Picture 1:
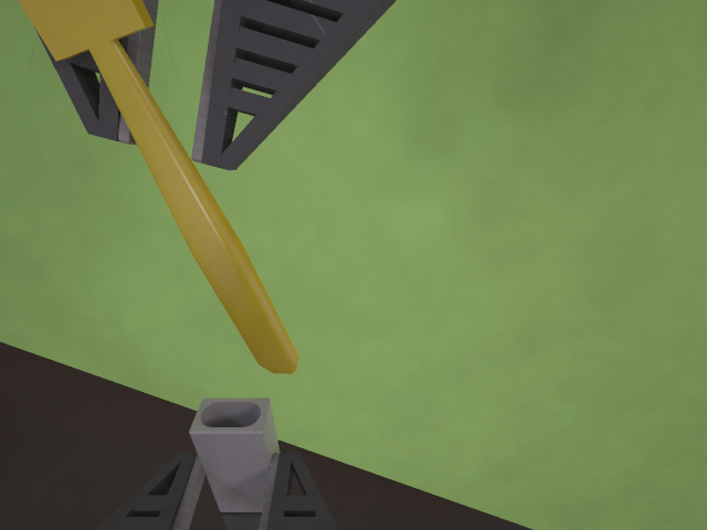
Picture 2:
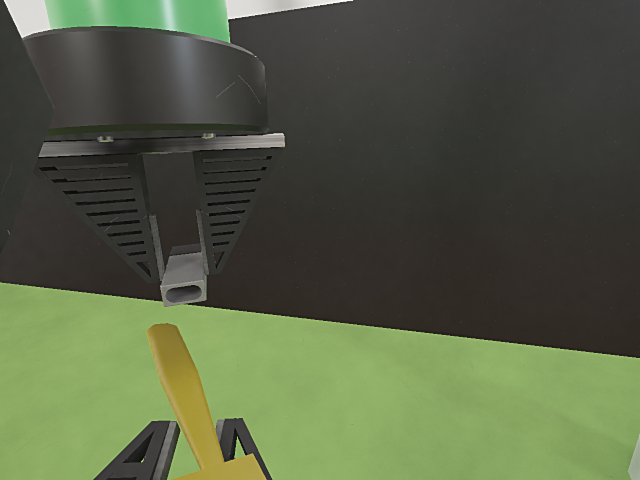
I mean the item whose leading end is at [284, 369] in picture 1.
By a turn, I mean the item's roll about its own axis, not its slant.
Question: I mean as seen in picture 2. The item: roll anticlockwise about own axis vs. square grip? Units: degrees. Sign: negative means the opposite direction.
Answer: -11

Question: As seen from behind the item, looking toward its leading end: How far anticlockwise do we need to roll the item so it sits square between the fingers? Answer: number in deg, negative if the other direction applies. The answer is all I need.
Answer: 11

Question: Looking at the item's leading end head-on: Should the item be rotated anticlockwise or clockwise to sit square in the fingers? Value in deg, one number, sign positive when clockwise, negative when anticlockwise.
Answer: 11

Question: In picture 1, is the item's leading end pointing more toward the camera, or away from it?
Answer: away
